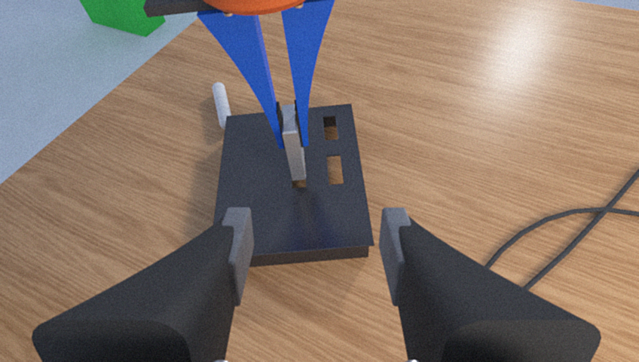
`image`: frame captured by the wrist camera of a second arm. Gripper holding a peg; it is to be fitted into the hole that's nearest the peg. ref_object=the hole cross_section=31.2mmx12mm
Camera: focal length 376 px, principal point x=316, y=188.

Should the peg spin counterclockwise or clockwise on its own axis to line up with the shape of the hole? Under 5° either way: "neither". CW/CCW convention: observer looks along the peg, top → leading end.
neither

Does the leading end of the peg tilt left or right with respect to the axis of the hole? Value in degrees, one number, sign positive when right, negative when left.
0

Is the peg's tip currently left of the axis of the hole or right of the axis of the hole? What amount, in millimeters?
1.1 mm right

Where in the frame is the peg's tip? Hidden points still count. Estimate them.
x=298, y=166

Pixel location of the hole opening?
x=298, y=172

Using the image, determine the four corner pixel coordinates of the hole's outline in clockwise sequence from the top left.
x=291, y=159, x=304, y=157, x=306, y=186, x=291, y=187

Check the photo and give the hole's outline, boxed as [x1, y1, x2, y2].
[291, 157, 306, 187]

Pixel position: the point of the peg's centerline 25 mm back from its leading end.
x=294, y=146

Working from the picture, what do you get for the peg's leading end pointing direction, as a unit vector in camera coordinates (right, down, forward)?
[0.08, 0.58, 0.81]

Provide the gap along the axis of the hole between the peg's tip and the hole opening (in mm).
8.3

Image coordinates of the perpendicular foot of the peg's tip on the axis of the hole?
x=297, y=166

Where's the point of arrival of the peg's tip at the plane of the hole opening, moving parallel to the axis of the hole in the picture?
x=299, y=172

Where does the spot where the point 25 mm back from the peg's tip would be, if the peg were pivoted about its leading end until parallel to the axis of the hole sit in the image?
x=294, y=146
